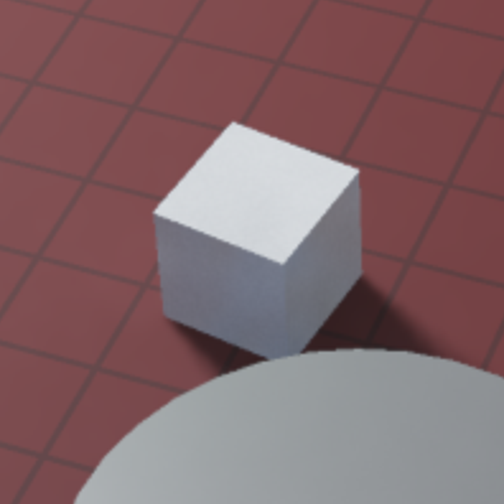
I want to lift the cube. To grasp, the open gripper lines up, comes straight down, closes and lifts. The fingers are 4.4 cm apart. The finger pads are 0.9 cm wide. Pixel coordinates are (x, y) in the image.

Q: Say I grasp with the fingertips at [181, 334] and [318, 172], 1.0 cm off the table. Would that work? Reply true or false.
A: true
